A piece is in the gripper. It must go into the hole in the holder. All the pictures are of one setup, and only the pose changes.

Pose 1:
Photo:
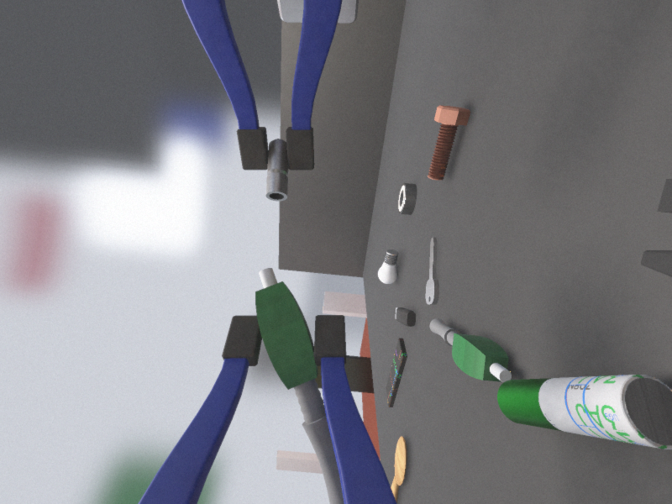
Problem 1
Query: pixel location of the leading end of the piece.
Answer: [265, 270]

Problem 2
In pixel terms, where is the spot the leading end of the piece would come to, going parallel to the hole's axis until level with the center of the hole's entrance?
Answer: [269, 197]

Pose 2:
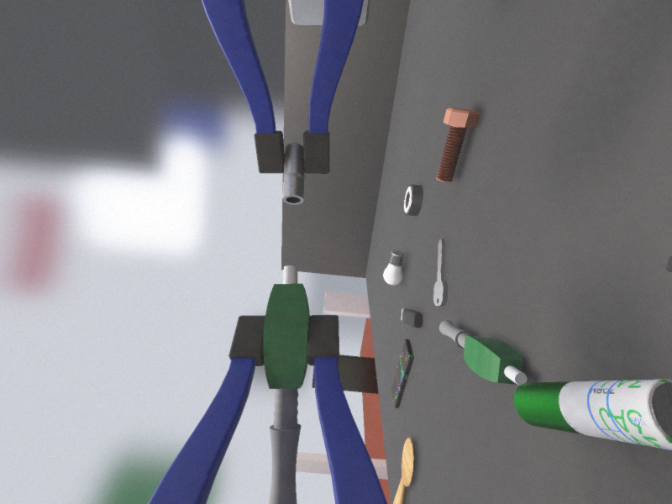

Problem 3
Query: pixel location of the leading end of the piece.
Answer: [290, 267]

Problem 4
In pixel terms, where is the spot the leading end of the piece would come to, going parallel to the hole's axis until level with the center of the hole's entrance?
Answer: [293, 200]

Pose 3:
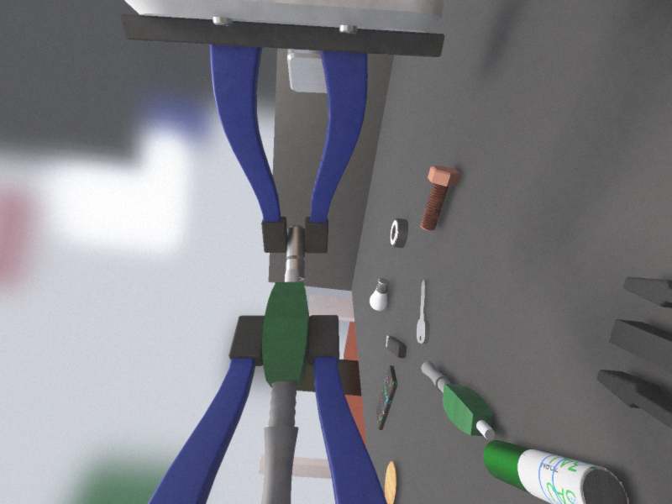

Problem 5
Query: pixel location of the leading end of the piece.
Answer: [292, 272]

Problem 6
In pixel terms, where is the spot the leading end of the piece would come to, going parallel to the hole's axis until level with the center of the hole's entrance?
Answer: [292, 269]

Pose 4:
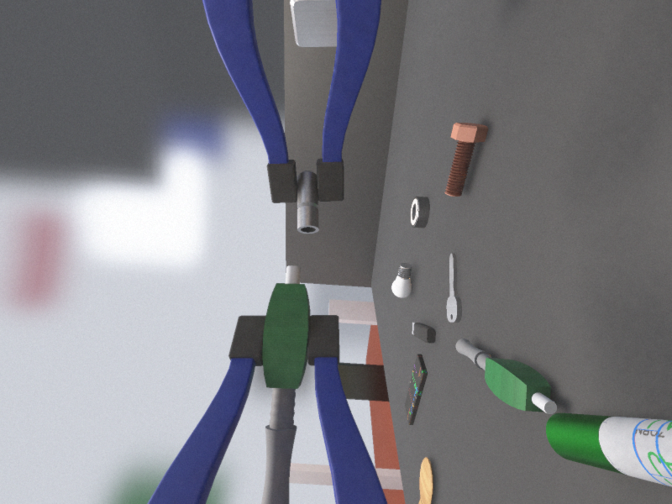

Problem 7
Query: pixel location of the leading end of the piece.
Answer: [293, 267]

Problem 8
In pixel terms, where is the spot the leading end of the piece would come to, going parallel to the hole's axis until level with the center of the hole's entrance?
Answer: [293, 230]

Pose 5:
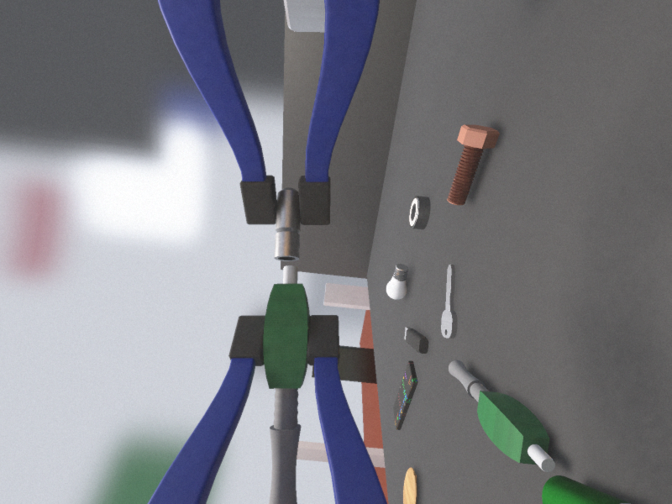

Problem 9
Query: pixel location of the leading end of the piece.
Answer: [290, 267]

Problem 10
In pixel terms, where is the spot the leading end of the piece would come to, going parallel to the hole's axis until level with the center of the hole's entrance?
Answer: [290, 265]

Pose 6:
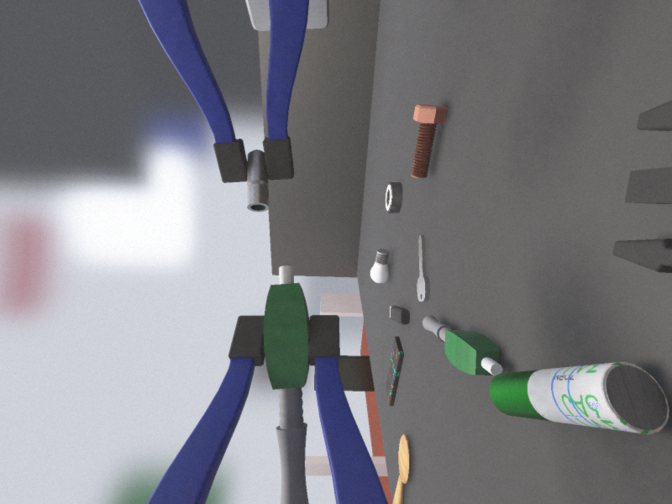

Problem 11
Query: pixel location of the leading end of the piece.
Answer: [286, 267]

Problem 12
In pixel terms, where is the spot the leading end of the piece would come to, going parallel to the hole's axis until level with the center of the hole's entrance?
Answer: [284, 205]

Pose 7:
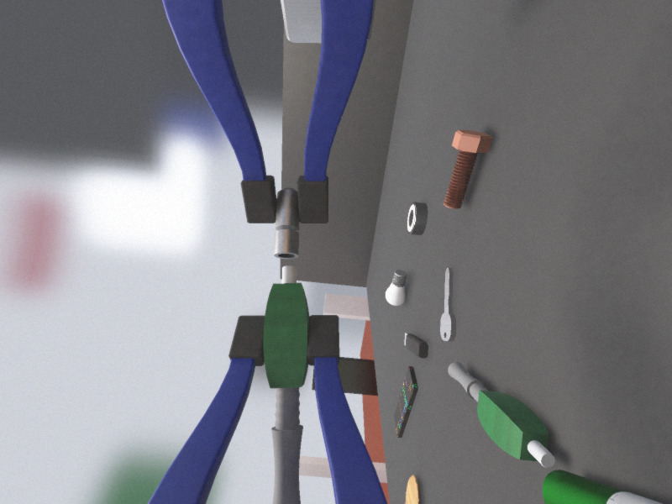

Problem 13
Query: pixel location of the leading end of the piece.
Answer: [289, 267]

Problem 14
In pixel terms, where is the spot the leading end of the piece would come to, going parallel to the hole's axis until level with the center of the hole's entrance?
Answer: [289, 263]
